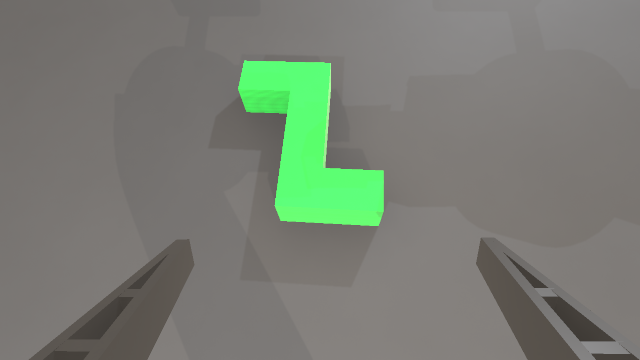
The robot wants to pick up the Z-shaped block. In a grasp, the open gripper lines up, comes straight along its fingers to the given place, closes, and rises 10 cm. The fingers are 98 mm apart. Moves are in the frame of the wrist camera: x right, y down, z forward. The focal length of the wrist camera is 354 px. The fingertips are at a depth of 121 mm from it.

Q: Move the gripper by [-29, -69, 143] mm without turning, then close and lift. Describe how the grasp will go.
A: It's held firmly, and lifts cleanly.
